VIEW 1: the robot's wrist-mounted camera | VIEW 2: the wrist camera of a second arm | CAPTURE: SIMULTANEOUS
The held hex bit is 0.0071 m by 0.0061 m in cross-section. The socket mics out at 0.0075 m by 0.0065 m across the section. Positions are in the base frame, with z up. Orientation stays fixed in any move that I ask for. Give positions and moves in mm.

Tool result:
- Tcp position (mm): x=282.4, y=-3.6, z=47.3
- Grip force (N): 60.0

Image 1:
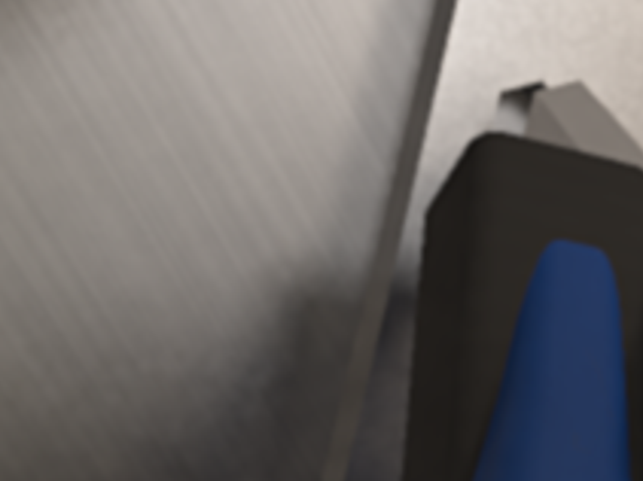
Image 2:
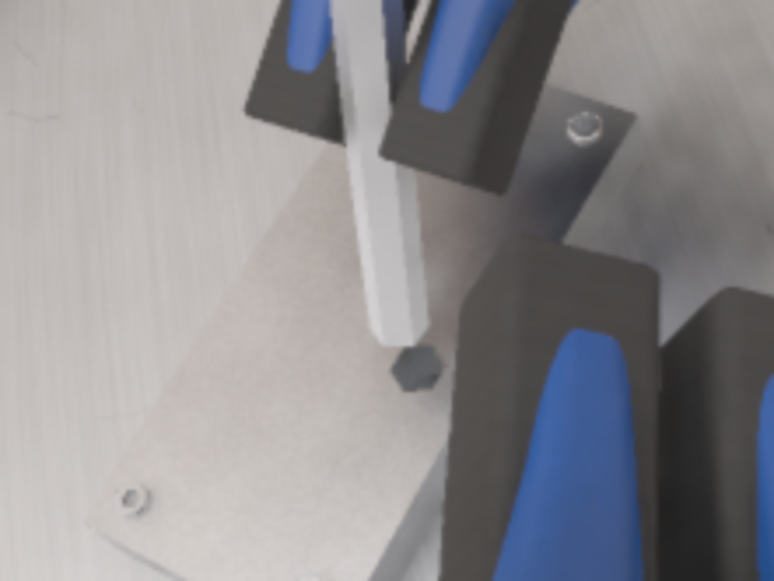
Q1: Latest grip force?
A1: 60.0 N

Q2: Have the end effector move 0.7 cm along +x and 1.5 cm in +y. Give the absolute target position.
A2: x=289.4, y=11.4, z=47.3
